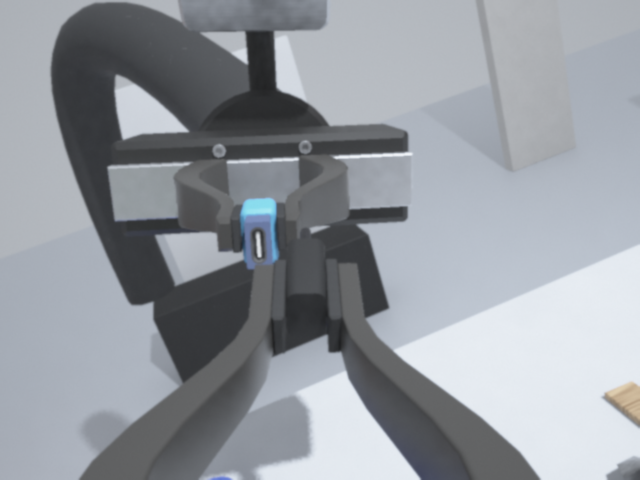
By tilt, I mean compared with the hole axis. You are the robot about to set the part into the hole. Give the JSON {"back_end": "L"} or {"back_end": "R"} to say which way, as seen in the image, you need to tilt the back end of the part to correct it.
{"back_end": "R"}

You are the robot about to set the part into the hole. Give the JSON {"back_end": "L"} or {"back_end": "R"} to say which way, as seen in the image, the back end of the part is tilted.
{"back_end": "L"}

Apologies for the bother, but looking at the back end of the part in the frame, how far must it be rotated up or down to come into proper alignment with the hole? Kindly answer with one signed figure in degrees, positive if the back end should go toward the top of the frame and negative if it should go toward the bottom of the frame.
+20°

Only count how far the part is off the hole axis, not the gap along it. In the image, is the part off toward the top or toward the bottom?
Top

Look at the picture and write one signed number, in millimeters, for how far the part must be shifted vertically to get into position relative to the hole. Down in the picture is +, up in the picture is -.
+3.8 mm

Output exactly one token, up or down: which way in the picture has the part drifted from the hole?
up

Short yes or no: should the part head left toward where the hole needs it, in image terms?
Yes

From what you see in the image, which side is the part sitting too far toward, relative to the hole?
The right
